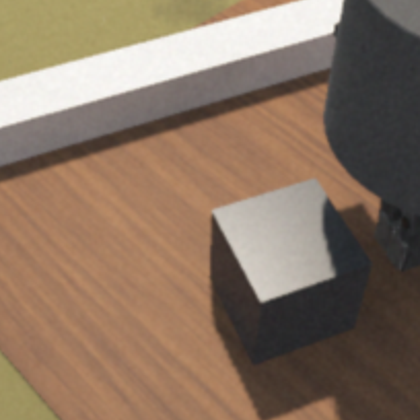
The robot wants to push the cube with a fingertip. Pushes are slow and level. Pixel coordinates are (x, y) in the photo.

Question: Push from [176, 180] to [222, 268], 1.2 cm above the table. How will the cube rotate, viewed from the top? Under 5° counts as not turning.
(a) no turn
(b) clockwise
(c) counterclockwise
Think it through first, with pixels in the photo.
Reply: In the photo, it goes mostly down.
The center of mass is at [284, 270]. Projected to the push's height, it's at [283, 283].
The push's line passes left of the center of mass.
Pushing down, left of the center of mass, turns it counterclockwise.
Answer: c
